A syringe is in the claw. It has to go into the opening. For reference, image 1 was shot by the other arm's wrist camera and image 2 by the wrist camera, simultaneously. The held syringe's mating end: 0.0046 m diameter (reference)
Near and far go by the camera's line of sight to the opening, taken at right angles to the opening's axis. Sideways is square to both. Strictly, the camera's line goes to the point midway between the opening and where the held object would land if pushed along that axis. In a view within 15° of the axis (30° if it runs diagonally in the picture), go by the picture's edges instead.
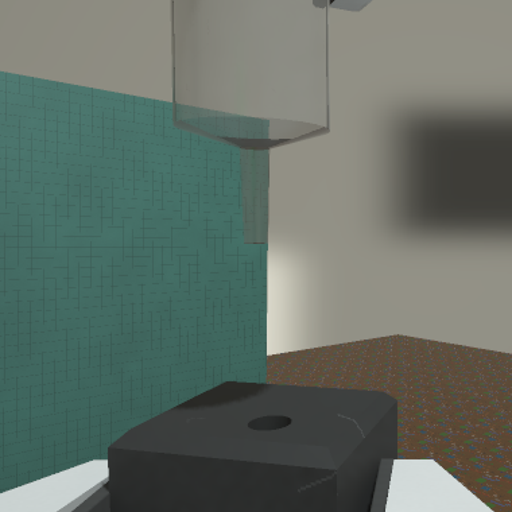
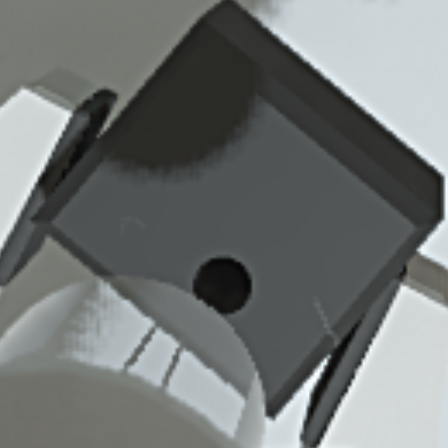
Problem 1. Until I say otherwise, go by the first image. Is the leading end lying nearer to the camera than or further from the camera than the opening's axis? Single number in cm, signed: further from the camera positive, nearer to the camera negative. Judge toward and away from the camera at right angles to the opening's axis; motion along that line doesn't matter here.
0.33

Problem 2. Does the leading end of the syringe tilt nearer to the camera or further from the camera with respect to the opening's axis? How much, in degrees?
0 degrees
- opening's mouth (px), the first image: x=269, y=422
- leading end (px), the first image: x=256, y=243
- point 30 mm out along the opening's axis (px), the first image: x=267, y=231
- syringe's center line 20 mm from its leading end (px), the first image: x=254, y=116
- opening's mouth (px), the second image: x=222, y=285
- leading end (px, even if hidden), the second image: x=165, y=341
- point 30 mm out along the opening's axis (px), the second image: x=172, y=387
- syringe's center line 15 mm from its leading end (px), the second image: x=130, y=403
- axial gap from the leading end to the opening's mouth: 2.81 cm
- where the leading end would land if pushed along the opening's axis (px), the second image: x=213, y=254
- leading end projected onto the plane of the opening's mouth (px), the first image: x=258, y=416
